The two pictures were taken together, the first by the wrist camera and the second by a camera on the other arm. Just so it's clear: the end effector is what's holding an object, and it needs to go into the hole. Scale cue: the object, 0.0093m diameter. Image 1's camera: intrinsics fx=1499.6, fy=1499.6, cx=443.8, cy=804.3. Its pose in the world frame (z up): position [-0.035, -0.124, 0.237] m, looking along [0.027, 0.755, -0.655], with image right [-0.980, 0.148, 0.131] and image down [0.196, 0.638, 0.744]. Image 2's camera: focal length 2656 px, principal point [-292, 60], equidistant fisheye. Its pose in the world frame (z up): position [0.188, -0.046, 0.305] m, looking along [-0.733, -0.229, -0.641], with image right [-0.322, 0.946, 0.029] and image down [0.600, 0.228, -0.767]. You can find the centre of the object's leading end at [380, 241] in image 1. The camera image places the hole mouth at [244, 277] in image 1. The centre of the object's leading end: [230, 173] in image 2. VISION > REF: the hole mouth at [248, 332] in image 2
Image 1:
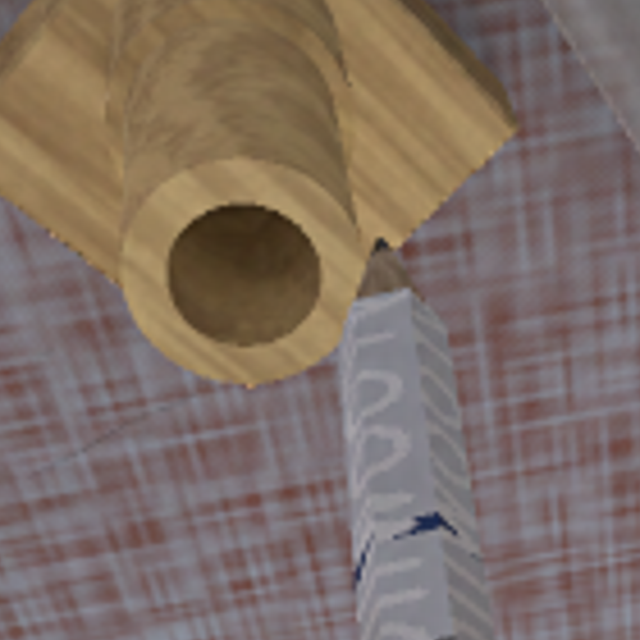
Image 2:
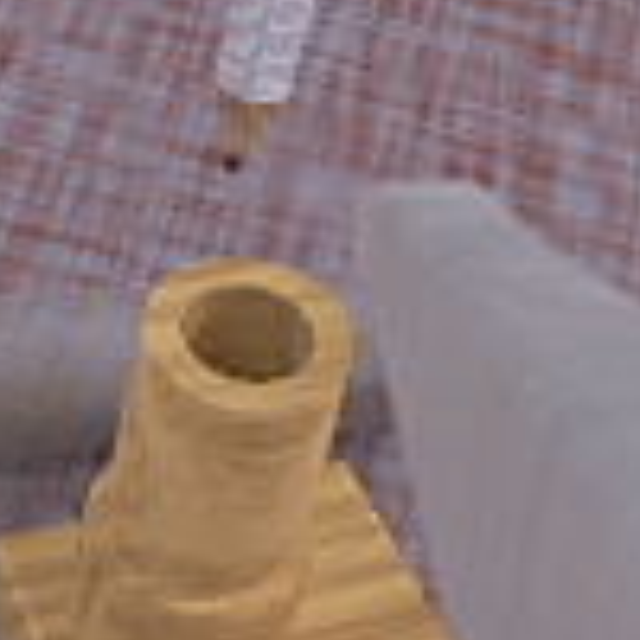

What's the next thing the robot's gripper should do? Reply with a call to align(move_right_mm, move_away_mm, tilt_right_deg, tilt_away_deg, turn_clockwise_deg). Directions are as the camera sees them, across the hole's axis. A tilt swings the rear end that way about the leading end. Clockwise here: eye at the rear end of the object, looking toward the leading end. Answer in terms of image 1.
align(-13.1, 7.3, 3, -2, 0)
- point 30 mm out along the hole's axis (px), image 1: [260, 460]
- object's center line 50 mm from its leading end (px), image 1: [424, 628]
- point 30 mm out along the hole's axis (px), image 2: [296, 126]
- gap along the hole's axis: 10.1 mm
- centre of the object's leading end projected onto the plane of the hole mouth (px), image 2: [216, 238]
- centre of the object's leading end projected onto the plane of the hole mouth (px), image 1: [369, 188]
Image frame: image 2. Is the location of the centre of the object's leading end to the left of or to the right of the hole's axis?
left
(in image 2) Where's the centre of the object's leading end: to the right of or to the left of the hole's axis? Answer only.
left
